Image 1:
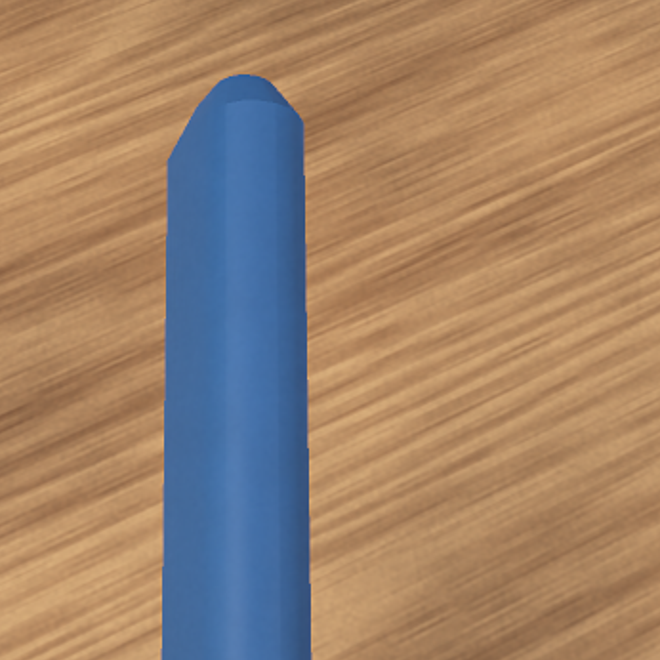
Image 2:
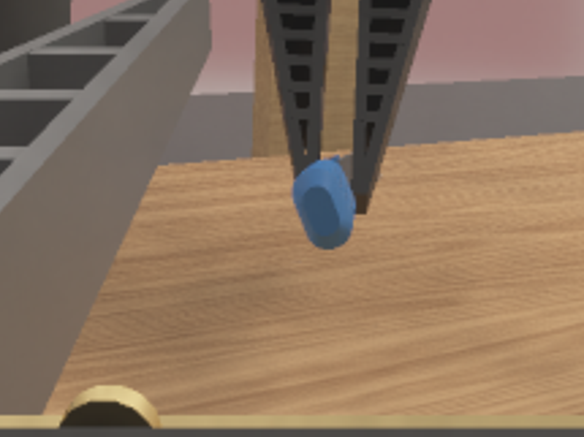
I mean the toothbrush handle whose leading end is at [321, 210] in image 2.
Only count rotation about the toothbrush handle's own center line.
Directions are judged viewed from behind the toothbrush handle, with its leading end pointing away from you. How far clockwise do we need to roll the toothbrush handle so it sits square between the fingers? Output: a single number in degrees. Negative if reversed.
-24

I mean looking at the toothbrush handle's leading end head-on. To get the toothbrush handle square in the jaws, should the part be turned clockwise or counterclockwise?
clockwise

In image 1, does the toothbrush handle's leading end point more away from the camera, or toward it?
away

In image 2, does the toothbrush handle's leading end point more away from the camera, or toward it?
toward

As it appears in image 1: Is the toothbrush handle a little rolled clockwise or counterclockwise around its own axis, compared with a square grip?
clockwise

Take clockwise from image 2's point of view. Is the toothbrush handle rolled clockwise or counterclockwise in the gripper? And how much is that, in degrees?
counterclockwise, 24 degrees
